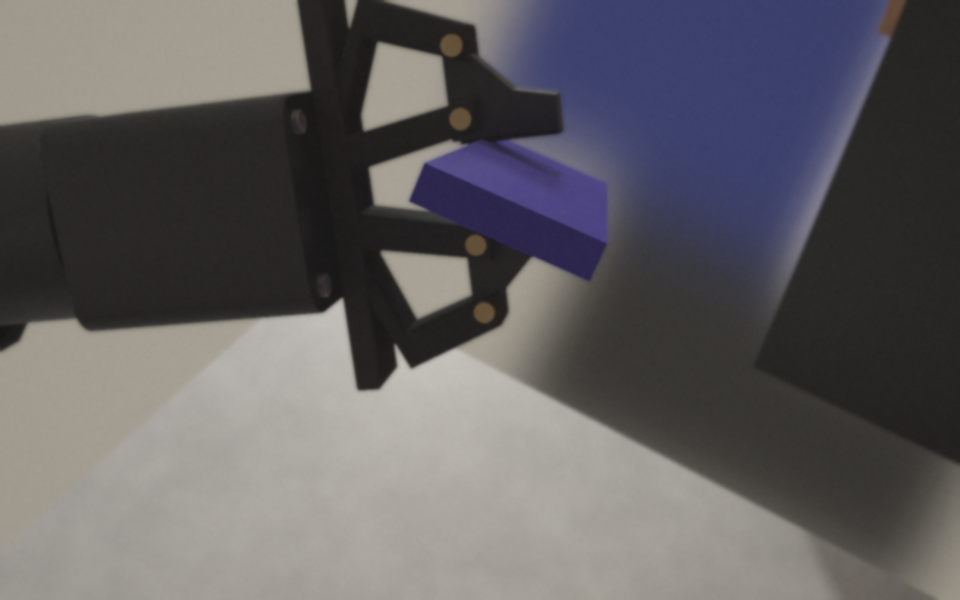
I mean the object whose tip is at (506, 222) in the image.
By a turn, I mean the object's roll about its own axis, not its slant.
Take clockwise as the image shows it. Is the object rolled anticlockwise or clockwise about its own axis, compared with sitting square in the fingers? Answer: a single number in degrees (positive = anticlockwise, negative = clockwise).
-29.7

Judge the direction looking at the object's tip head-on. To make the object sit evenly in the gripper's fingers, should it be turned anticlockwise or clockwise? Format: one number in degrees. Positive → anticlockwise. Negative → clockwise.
+29.7

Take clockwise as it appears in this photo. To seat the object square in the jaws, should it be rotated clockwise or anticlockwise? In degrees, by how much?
Anticlockwise, 29.7 deg

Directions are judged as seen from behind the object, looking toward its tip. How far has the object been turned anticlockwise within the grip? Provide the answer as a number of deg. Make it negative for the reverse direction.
+29.7
